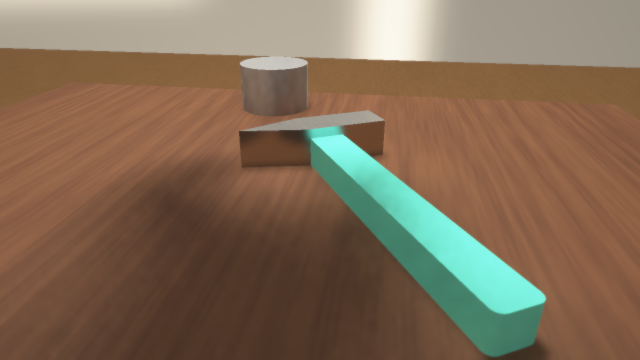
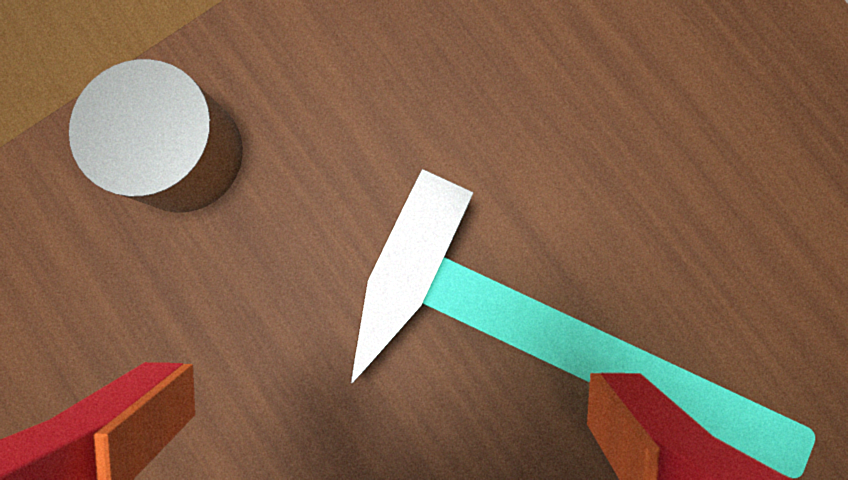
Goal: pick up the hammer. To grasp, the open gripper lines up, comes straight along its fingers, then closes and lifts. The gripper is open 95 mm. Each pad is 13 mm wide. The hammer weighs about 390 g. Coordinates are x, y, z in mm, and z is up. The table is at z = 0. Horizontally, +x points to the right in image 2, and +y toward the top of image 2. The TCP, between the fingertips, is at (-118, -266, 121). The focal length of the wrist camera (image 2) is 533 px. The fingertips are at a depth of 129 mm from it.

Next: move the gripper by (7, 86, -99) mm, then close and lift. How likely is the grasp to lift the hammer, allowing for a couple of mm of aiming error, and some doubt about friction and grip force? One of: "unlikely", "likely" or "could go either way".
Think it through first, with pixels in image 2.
Open fingertips: (318, 157) and (531, 160)
Their height above the table: 21 mm
Way in: clear.
The fingers overlap it by 5 mm from their tips.
They only catch its edge, so the first finger pushes it aside.
Answer: unlikely
